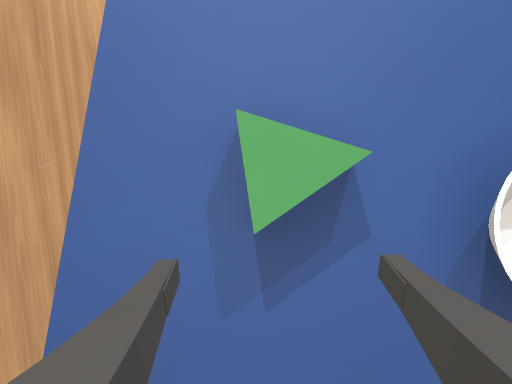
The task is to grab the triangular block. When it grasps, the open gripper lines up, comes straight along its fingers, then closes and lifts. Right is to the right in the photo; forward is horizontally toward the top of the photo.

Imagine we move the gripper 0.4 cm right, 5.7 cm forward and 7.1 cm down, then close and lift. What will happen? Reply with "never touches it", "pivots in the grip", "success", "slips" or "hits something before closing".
hits something before closing
